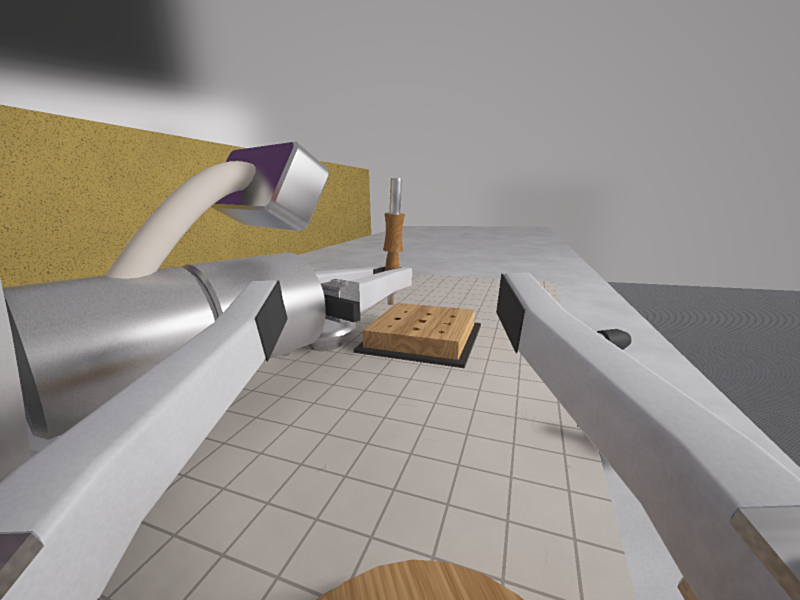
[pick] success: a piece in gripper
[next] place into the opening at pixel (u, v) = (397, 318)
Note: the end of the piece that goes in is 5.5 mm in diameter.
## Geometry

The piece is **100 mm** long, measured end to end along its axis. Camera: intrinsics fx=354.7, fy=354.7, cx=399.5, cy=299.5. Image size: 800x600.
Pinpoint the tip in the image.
[390, 303]

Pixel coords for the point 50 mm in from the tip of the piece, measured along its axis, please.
[393, 244]

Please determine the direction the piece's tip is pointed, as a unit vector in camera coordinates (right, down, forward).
[-0.05, 0.94, 0.33]

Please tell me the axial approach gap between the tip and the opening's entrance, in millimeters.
10 mm

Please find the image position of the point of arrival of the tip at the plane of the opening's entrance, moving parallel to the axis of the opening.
[390, 315]

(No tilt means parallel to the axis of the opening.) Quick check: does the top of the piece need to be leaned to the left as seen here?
Yes.

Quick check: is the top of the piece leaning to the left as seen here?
No.

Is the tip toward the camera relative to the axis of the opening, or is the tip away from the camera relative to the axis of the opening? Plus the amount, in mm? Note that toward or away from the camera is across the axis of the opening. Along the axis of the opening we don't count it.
Can't tell exactly from this view: somewhere between 1 mm away and 12 mm away. A closer look or another angle would help.

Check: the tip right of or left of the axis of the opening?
Left

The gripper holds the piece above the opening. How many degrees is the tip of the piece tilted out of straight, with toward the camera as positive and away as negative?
-3°

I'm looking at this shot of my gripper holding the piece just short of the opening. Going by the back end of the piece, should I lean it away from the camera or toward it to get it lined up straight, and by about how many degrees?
Away from the camera, 3°
